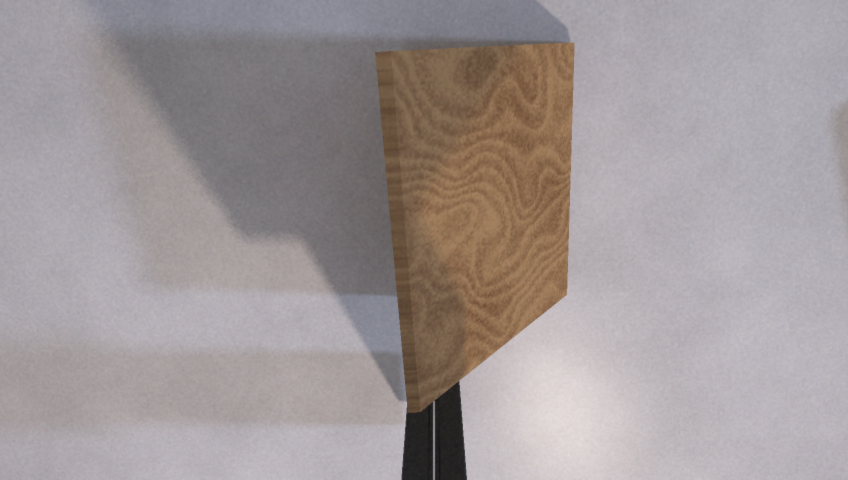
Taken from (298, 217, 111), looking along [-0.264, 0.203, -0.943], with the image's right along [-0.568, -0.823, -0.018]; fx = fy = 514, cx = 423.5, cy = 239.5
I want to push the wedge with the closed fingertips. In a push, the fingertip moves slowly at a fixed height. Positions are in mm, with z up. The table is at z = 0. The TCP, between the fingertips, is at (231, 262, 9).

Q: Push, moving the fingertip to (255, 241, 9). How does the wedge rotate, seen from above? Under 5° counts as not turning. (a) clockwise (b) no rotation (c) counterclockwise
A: b

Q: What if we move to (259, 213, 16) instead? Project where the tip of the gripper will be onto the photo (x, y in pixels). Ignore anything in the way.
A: (563, 221)
